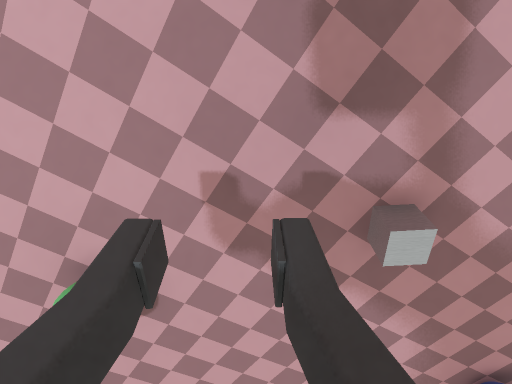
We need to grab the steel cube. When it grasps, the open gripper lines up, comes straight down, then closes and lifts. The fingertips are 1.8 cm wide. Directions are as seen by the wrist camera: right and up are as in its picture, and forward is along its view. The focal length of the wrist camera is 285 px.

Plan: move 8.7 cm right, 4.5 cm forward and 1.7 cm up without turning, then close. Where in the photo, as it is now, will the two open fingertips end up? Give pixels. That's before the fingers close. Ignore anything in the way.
(373, 189) and (443, 189)

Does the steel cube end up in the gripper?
No

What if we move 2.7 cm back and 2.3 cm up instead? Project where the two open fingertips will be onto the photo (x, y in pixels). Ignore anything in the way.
(128, 162) and (277, 163)

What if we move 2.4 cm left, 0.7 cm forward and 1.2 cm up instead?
(103, 204) and (203, 204)

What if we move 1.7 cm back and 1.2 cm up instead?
(144, 207) and (275, 207)
